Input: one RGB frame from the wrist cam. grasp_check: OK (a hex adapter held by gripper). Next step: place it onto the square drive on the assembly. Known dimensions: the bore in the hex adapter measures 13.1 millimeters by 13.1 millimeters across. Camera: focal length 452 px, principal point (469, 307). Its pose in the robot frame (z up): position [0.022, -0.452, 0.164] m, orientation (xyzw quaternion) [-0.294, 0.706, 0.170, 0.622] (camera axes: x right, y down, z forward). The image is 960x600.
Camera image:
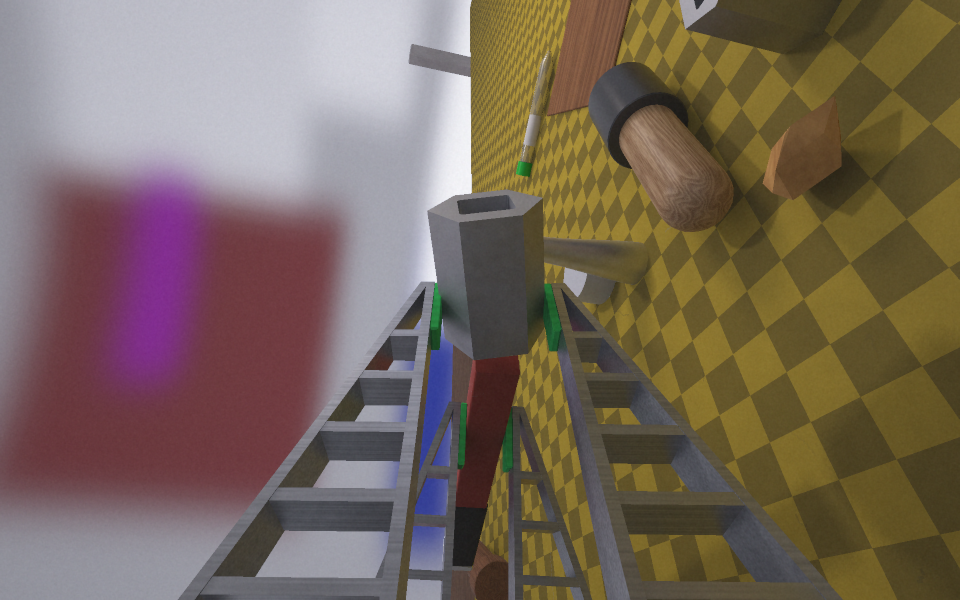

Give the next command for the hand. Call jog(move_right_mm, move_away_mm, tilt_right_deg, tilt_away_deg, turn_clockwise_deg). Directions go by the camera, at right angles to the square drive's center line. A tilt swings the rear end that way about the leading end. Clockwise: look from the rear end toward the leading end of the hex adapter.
jog(1.8, 0.9, 13, -9, 4)

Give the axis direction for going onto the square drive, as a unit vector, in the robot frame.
[0.00, 0.99, -0.10]

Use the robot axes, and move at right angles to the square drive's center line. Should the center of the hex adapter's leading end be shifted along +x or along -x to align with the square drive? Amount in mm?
0 mm

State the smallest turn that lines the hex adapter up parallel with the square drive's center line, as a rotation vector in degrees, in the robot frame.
[11, -1, -11]
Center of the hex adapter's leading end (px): (495, 333)
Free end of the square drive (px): (497, 357)
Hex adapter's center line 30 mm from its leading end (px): (487, 229)
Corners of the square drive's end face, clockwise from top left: (475, 340), (517, 344), (520, 375), (475, 371)
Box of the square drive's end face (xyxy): [475, 340, 520, 375]
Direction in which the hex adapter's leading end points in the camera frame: [0.09, 0.88, 0.46]
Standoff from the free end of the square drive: 10 mm
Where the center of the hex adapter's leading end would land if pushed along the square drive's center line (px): (490, 358)
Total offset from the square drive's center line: 2 mm
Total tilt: 16°
